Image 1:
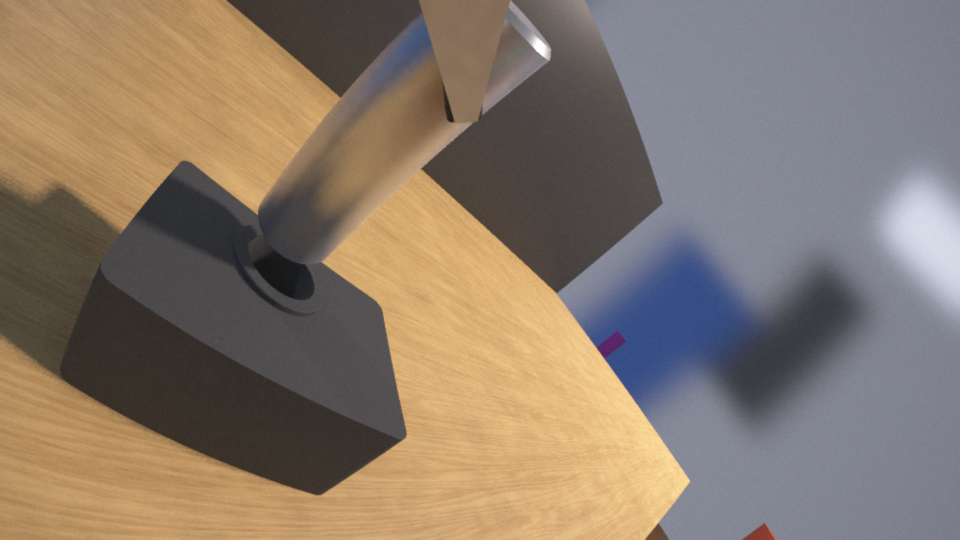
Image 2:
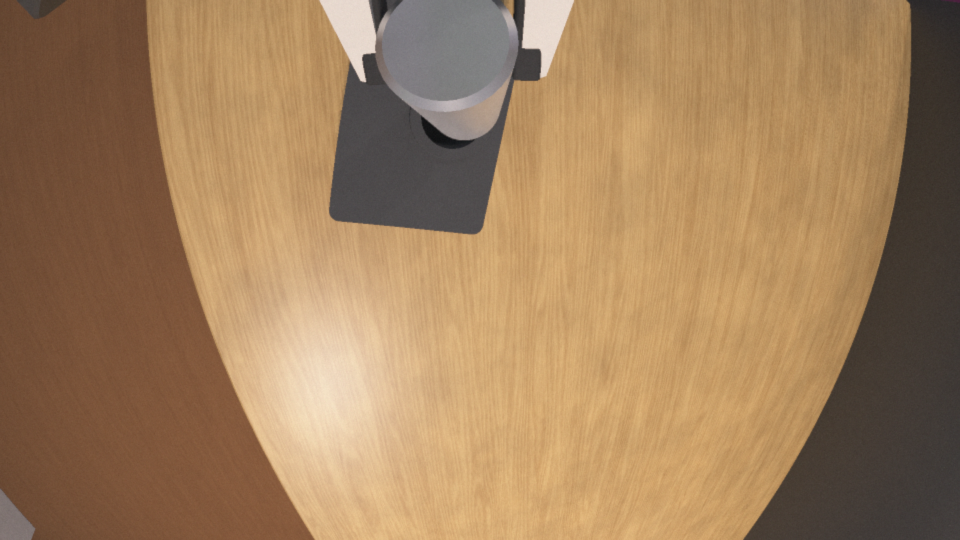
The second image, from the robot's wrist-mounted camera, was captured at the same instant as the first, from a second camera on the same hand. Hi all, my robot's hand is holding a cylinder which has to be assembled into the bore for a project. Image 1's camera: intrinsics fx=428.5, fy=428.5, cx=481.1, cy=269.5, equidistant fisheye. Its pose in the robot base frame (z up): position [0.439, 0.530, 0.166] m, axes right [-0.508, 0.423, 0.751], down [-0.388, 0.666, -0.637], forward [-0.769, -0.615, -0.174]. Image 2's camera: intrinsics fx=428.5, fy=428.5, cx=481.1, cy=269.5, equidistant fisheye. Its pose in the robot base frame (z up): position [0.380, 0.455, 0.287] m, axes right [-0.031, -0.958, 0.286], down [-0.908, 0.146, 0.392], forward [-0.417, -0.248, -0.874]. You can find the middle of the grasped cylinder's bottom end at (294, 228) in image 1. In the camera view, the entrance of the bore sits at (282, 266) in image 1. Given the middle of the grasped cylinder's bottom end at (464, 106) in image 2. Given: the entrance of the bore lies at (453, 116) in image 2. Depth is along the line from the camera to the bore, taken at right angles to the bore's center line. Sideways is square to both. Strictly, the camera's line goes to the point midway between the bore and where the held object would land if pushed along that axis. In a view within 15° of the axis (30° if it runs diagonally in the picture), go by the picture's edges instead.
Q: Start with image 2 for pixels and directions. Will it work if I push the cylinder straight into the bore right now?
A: No. Swing the cylinder's rear end 16.5° right and 10.5° down in the image, pivoting on its tip. Shift the cylinder 1.6 mm left and 5.7 mm down in the image. Then push it straight in.
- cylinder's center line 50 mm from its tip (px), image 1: (380, 133)
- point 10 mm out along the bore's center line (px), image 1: (298, 248)
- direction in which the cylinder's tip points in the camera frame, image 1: [-0.73, 0.49, 0.48]
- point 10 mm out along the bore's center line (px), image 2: (458, 118)
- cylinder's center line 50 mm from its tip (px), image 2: (458, 84)
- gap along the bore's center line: 14.9 mm
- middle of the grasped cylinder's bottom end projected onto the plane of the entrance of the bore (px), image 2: (456, 104)
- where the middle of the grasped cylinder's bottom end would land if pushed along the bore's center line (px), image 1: (269, 256)
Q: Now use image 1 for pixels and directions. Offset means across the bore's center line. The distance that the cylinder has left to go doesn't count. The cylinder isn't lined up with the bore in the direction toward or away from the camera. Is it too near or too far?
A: Too near
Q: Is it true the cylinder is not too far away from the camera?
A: Yes
